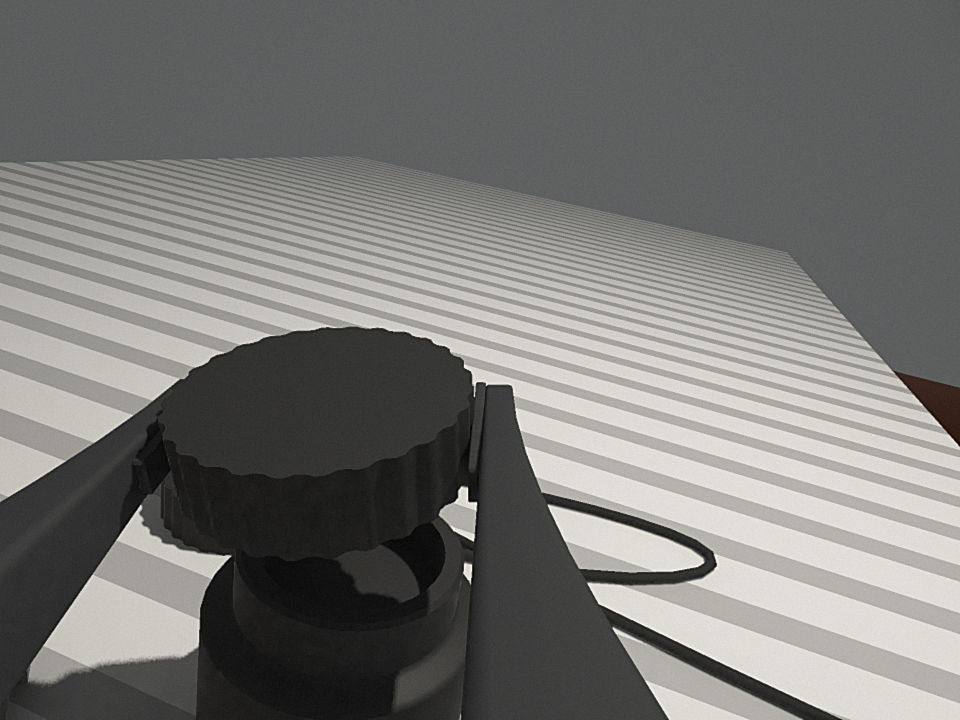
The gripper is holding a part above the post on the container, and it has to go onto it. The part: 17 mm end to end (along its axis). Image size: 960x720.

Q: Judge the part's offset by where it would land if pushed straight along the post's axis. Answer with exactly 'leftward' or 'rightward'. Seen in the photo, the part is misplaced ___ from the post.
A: leftward
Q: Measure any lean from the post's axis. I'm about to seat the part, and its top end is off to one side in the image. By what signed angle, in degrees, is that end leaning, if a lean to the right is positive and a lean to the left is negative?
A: -11°
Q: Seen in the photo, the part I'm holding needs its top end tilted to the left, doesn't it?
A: No
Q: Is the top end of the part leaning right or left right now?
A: Left
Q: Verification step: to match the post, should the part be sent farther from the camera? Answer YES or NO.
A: YES
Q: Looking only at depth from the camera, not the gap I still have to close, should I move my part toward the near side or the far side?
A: Toward the far side.
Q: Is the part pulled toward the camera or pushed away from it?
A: pulled
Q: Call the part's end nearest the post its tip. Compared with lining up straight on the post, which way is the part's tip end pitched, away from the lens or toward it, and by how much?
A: Away from the lens, 4°
